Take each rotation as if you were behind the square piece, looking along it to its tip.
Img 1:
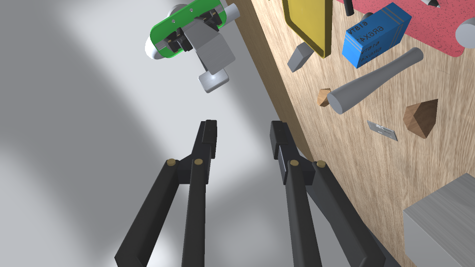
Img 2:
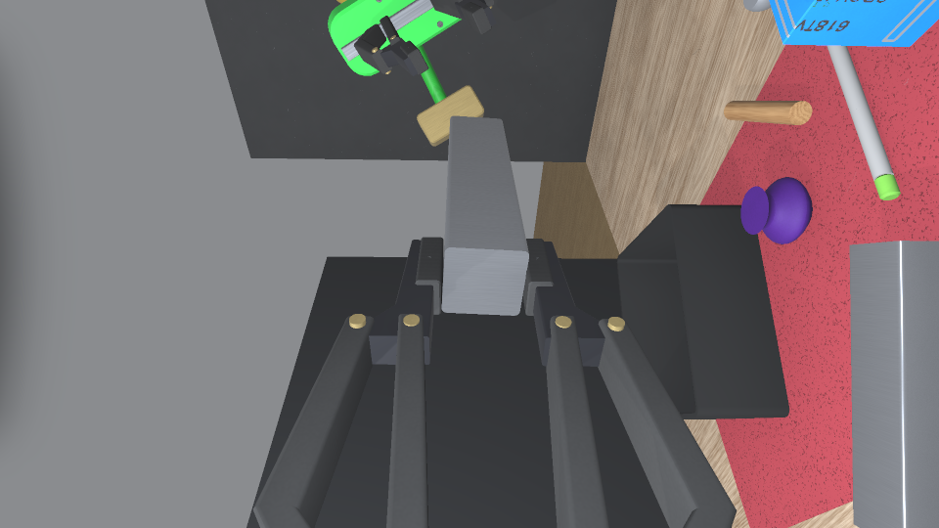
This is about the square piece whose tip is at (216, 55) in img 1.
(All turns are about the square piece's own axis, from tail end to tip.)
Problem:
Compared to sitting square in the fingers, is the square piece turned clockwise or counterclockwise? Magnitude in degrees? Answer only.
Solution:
3° clockwise
